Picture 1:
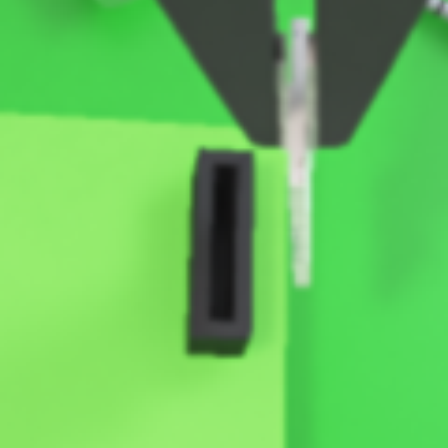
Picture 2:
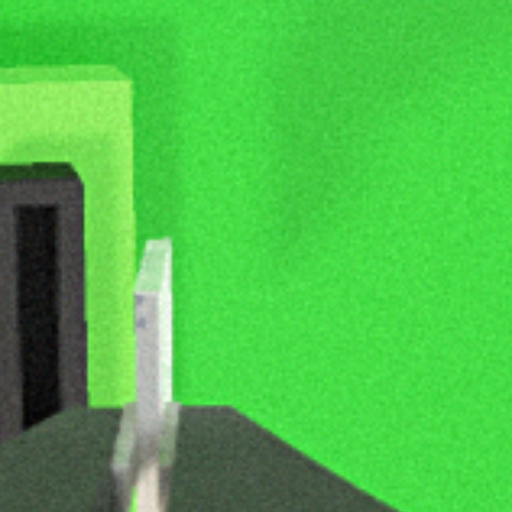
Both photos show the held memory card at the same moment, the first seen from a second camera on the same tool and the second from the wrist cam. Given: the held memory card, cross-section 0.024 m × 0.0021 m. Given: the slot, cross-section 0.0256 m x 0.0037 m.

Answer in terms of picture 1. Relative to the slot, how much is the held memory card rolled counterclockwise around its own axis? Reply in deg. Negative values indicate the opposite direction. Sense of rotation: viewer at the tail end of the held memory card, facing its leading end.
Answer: 0
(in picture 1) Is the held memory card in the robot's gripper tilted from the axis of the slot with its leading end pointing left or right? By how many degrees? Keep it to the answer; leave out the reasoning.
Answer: 11° right
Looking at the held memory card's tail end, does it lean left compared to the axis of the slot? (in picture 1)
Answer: Yes
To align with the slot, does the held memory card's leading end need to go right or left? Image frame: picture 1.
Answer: Left
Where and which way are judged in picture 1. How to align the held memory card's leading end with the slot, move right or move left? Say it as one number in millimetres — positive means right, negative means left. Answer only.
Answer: -9.5
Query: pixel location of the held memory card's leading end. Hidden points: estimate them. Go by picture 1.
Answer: (303, 209)
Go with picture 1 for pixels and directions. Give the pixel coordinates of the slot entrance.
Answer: (224, 240)
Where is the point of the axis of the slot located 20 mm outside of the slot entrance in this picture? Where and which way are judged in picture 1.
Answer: (239, 190)
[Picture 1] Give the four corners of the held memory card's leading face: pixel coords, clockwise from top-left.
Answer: (296, 136), (311, 136), (309, 286), (294, 286)
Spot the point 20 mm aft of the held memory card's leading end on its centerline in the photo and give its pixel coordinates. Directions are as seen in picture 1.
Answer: (300, 143)
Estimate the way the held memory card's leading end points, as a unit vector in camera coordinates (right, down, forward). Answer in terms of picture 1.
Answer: [0.00, 0.35, 0.94]
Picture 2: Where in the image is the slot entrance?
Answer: (39, 334)
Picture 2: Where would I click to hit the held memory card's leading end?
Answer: (160, 367)
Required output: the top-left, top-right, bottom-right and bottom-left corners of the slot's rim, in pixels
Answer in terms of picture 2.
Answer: (17, 208), (55, 207), (61, 458), (24, 460)
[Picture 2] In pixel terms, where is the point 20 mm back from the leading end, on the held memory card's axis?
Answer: (153, 413)
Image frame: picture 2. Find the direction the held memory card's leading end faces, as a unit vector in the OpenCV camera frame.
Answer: [0.01, -0.07, 1.00]
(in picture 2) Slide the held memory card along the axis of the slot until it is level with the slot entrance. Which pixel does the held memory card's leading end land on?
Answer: (138, 330)
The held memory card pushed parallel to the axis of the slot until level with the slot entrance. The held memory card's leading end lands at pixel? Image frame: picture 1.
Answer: (288, 244)
